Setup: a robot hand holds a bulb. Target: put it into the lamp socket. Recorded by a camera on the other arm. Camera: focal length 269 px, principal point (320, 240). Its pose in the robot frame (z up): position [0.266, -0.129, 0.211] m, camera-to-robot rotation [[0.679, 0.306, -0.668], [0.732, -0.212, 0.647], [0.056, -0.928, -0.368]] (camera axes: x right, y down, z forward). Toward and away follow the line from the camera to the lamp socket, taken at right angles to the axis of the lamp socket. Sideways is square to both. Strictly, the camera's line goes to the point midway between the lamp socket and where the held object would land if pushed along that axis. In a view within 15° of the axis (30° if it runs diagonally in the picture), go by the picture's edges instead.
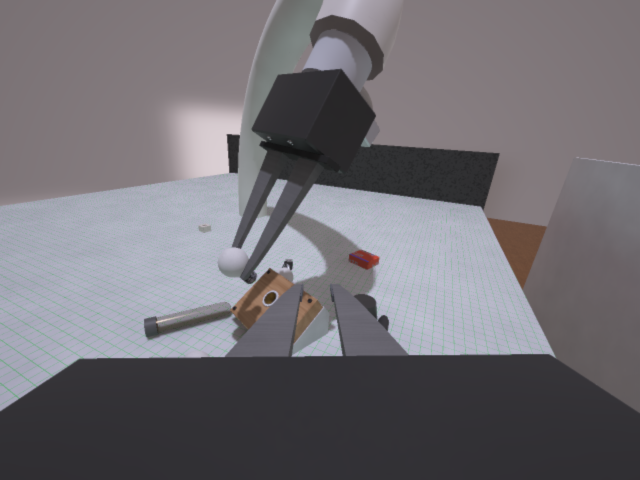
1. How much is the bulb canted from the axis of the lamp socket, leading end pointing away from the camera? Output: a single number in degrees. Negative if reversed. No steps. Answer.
+4
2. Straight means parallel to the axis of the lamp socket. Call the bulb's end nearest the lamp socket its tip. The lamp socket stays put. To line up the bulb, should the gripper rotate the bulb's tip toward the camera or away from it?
Rotate the tip 4° toward the camera.
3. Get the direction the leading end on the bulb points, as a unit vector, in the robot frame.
[-0.07, 0.61, -0.79]
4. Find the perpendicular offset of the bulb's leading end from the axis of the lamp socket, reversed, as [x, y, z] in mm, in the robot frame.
[0.0, -0.7, -0.5]
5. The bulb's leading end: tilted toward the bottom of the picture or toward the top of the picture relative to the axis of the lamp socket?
up
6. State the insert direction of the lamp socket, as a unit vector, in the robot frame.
[0.00, 0.57, -0.82]
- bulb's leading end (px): (251, 278)
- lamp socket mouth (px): (270, 298)
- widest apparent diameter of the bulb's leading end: 14 px
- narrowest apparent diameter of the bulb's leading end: 9 px
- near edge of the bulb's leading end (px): (254, 281)
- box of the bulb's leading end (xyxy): [245, 272, 257, 284]
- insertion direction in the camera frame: [0.37, 0.64, 0.67]
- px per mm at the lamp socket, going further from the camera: 0.6
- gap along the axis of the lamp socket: 39.0 mm
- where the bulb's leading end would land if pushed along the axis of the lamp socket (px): (270, 297)
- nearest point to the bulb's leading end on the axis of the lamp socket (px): (251, 278)
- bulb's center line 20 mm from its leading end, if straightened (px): (240, 266)
